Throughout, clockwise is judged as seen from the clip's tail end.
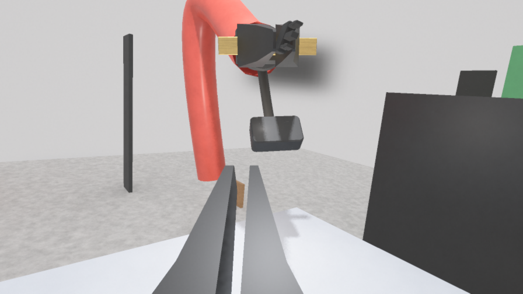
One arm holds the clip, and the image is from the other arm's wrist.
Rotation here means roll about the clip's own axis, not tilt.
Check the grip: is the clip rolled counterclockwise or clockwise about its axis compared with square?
Counterclockwise

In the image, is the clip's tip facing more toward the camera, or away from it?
Toward
